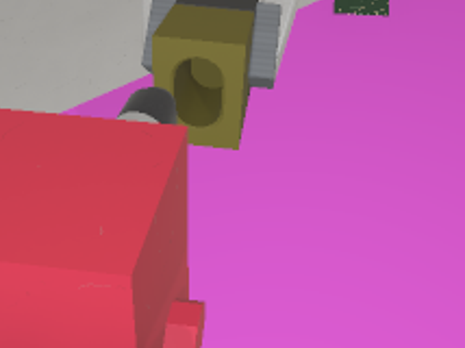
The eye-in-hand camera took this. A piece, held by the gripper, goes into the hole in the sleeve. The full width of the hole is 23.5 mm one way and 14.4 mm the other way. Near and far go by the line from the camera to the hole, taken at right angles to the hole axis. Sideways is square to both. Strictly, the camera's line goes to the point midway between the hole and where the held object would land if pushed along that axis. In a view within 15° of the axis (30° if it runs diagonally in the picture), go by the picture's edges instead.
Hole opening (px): (197, 95)
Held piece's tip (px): (157, 114)
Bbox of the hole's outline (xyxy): [173, 60, 221, 128]
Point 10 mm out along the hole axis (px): (190, 113)
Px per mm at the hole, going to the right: 3.4
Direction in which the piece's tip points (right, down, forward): [0.09, -0.43, 0.90]
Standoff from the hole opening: 17 mm
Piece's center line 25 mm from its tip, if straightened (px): (128, 173)

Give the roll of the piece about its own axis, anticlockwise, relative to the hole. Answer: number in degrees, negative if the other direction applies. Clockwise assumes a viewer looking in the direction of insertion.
1

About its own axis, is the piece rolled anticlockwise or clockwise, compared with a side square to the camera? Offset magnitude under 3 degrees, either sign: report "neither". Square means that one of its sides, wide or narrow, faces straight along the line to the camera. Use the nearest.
Anticlockwise
